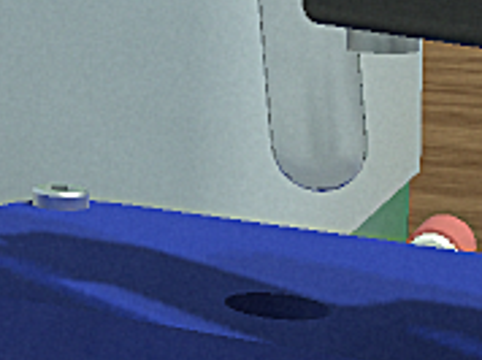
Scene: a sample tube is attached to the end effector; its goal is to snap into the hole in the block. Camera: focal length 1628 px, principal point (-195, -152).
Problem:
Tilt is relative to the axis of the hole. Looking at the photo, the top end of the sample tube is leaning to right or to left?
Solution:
left
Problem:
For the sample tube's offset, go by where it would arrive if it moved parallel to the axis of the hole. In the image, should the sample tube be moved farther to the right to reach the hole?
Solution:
No
